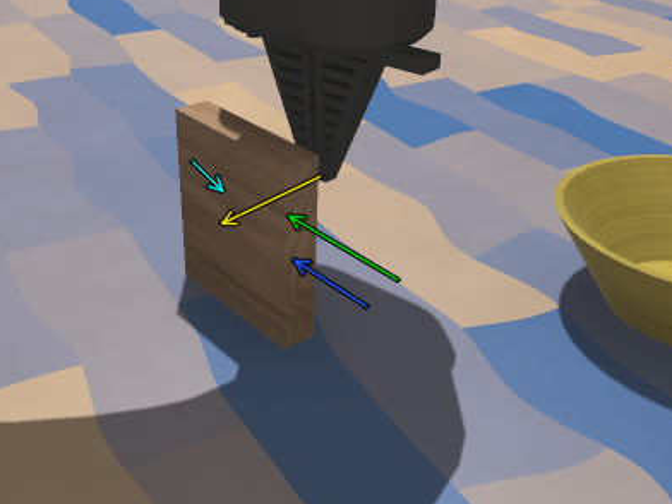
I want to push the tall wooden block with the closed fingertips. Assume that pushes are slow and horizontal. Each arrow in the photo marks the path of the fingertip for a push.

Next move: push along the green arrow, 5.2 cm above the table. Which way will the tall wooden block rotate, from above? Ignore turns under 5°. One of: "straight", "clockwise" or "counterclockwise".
straight
